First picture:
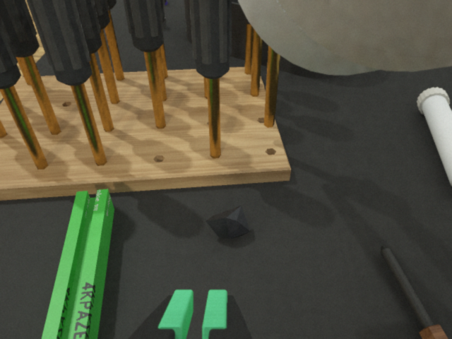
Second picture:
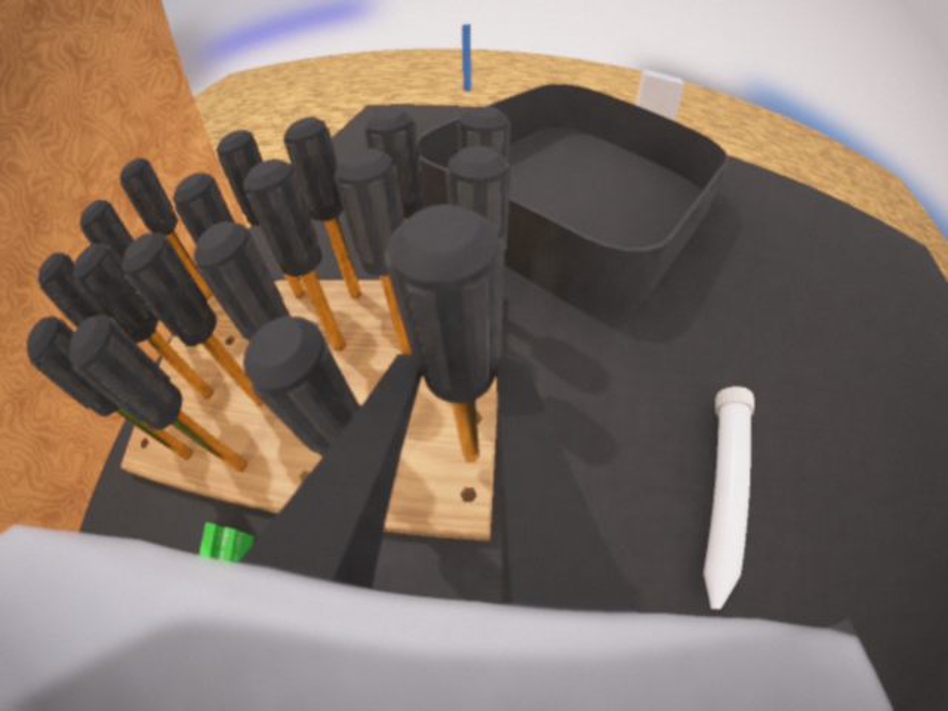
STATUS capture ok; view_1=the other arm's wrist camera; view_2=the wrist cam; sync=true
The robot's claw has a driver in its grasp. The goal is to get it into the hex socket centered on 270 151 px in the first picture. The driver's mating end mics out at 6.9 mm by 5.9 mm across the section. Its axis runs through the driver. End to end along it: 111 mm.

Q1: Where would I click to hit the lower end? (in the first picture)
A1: (269, 125)
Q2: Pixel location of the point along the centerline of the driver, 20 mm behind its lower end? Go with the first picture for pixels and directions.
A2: (271, 98)
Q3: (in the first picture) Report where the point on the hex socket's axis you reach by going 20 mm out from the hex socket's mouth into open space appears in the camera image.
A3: (273, 125)
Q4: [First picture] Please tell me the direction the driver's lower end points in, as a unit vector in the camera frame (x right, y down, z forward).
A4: [0.02, 0.71, 0.71]
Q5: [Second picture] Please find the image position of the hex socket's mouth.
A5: (468, 494)
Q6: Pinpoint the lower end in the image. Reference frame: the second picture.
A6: (471, 455)
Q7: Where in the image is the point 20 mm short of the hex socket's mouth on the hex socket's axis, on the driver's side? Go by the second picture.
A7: (467, 481)
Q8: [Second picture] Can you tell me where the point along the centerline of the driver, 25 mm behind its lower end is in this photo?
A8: (468, 433)
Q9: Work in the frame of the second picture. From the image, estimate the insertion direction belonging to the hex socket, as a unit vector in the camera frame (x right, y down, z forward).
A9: [0.01, 0.55, 0.83]
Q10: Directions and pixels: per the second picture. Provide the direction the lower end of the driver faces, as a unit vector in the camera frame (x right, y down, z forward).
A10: [0.04, 0.53, 0.85]
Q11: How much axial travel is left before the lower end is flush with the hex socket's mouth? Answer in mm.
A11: 11 mm
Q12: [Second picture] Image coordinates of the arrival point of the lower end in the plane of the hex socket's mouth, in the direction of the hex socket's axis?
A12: (471, 464)
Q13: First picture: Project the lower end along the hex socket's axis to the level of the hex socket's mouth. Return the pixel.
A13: (267, 139)
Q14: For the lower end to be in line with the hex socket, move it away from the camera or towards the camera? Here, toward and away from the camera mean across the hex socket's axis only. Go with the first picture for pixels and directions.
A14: towards
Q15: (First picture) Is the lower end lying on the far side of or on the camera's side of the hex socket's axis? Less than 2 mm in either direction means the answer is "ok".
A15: far side
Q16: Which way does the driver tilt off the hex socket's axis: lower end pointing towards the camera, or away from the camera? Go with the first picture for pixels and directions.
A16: away
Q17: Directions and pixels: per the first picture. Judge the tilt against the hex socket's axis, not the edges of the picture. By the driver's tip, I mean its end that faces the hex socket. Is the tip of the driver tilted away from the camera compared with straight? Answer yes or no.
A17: yes
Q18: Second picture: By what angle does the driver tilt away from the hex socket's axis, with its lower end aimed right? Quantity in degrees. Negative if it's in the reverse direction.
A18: 1
